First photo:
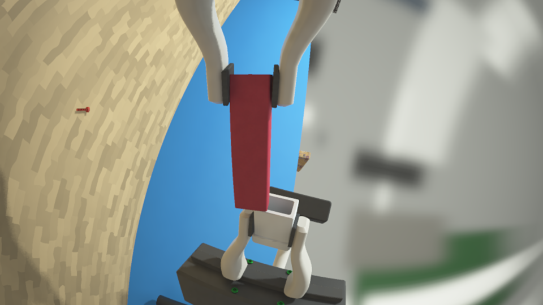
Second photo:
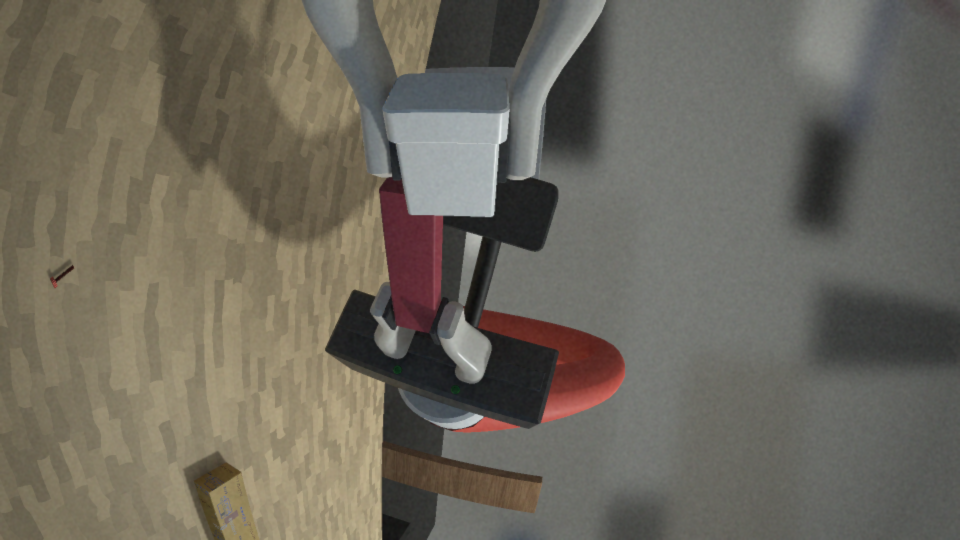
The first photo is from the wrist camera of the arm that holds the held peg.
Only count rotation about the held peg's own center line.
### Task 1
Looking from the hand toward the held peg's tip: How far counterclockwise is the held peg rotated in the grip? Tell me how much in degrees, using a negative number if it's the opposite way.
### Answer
-7.3
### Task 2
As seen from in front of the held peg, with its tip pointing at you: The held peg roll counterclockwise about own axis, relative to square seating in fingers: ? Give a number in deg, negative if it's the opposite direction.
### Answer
7.3
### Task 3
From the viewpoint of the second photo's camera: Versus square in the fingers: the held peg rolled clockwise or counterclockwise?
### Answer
Counterclockwise
